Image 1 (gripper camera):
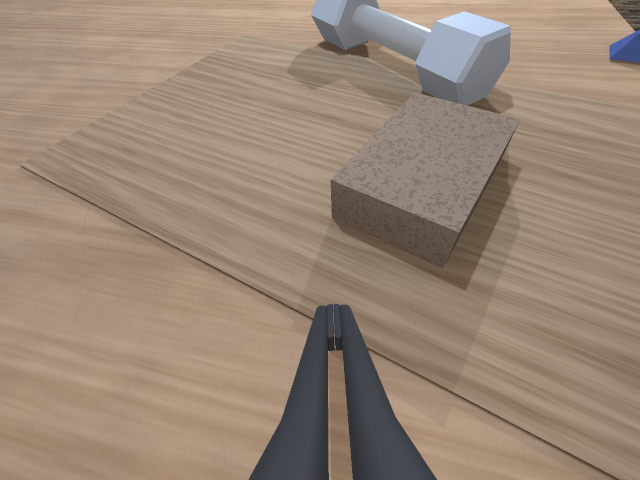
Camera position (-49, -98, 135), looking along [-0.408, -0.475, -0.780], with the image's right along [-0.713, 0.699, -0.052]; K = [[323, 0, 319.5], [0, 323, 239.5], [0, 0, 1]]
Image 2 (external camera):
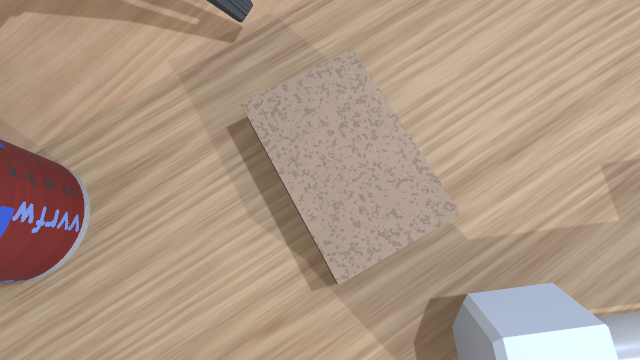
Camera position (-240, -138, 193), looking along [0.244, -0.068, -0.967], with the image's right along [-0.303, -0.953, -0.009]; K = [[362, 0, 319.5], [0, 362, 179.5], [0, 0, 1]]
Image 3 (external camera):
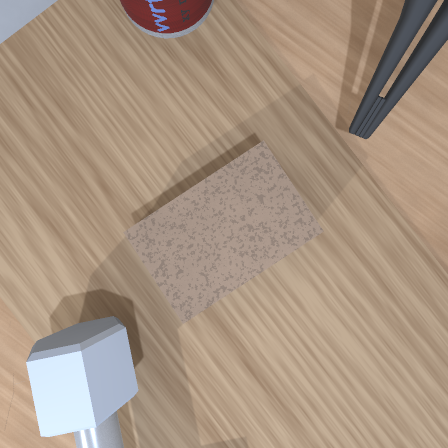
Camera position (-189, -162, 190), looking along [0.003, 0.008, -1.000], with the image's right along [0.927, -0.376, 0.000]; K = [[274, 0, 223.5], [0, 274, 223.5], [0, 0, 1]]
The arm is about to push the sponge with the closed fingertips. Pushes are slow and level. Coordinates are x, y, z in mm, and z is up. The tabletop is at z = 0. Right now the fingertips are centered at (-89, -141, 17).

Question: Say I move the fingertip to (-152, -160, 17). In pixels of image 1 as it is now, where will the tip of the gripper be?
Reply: (392, 203)

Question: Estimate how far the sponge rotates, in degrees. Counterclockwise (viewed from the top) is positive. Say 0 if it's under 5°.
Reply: 0
